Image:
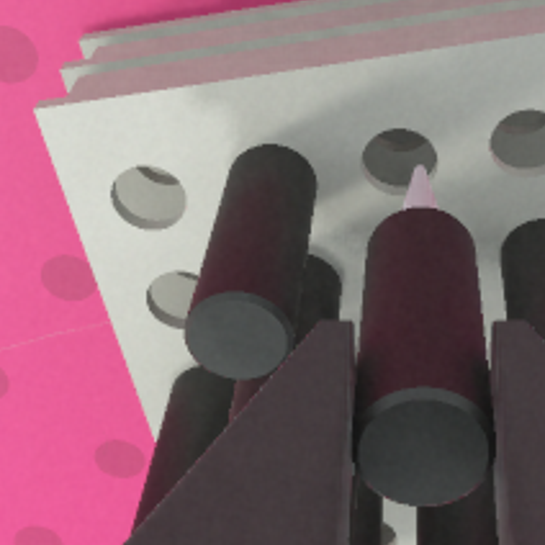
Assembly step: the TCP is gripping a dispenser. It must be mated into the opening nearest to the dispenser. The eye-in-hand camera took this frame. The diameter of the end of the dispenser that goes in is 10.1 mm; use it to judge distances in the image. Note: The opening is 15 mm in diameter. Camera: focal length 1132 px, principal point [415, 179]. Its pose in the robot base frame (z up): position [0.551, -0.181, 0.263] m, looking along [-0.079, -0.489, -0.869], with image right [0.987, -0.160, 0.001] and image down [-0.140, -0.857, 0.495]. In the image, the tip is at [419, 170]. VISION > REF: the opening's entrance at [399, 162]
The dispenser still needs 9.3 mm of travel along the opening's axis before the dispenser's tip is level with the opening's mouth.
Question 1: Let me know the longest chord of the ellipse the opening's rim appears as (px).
77
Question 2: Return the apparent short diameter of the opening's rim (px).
67
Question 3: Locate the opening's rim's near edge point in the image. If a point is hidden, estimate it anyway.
[399, 128]
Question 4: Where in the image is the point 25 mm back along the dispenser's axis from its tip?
[420, 230]
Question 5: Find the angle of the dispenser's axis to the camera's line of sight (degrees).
24
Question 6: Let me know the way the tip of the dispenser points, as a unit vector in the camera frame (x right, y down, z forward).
[0.00, -0.41, 0.91]
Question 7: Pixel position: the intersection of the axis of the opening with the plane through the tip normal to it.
[399, 186]
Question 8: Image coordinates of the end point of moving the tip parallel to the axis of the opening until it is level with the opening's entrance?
[419, 146]
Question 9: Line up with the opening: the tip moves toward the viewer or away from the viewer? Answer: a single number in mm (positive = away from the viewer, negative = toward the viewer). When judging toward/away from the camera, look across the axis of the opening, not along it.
4
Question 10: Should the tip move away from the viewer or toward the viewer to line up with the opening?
away
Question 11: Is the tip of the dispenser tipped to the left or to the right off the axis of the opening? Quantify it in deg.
0°
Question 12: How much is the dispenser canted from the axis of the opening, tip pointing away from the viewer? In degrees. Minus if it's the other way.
6
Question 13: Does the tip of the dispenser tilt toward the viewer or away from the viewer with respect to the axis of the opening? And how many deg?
6° away
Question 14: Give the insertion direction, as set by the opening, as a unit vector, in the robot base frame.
[0.00, 0.00, -1.00]
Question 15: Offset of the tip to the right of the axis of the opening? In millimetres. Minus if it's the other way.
4
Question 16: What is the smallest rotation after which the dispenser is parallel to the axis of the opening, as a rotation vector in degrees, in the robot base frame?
[6, -1, 0]
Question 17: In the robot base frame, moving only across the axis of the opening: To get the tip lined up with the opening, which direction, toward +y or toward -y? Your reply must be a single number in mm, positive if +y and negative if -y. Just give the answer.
-3
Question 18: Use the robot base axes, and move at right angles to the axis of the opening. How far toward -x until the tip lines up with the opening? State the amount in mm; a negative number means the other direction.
4
